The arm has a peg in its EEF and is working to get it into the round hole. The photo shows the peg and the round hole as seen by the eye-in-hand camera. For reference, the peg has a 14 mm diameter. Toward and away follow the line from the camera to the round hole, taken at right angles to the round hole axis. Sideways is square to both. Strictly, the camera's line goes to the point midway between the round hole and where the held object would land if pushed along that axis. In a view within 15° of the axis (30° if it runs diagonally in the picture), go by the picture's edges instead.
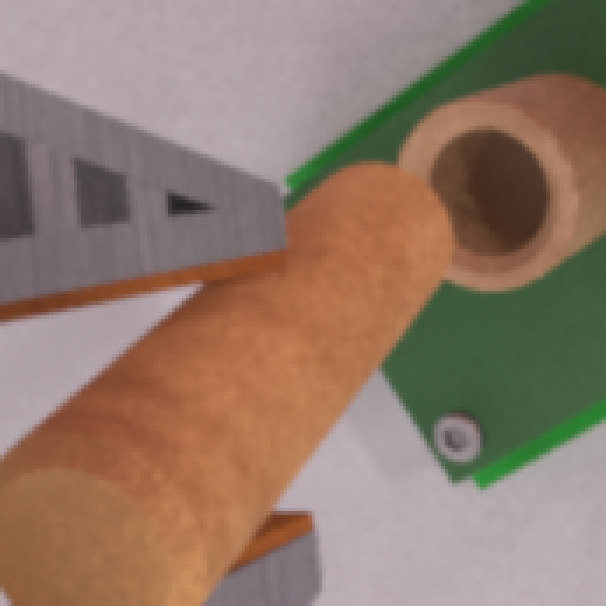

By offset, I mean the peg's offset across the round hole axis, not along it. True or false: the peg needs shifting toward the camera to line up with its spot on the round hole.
False
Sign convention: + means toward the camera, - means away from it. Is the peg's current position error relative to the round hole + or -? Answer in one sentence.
The error is +.
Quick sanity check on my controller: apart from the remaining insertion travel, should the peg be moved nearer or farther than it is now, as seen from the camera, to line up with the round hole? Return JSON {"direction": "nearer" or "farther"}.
{"direction": "farther"}
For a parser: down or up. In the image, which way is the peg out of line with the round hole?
up
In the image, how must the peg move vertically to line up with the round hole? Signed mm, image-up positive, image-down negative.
-0.9 mm
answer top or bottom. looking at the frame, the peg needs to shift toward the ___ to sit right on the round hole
bottom
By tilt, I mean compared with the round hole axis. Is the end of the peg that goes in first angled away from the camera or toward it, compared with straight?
away
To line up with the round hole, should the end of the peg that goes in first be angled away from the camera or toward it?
toward
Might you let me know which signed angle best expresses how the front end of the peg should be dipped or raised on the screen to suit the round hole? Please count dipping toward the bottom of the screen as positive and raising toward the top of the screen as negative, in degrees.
+9°
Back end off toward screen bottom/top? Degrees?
Toward screen bottom, 9°
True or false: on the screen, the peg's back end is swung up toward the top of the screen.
False
